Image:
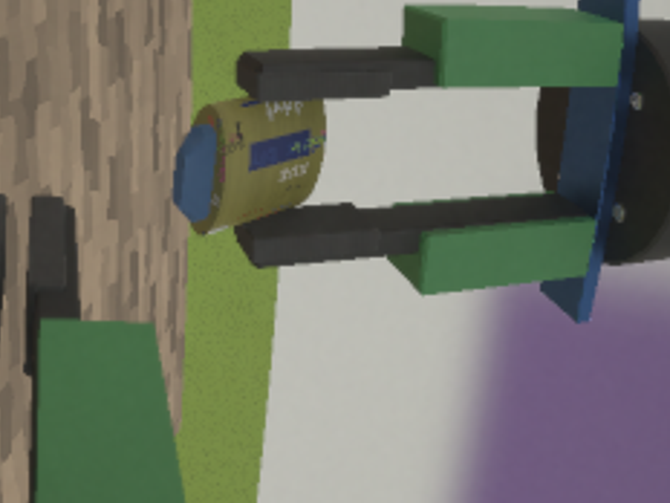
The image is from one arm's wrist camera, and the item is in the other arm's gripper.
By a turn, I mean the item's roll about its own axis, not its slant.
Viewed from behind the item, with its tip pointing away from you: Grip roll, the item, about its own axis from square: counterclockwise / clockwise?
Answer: Counterclockwise
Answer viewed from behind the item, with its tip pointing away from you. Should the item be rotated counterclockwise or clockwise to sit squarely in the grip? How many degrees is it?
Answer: Clockwise, 8.7°
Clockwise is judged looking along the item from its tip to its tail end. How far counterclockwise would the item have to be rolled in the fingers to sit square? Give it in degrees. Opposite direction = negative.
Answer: +8.7
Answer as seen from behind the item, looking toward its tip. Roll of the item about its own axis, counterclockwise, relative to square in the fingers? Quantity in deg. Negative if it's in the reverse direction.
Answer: +8.7
